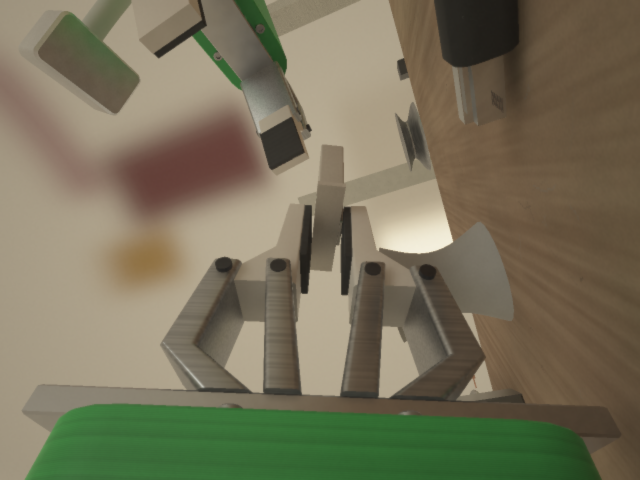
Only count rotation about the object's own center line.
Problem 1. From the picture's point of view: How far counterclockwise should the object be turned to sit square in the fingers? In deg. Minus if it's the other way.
+4.3

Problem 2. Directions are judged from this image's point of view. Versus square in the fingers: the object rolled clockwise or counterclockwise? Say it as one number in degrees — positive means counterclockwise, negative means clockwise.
-4.3
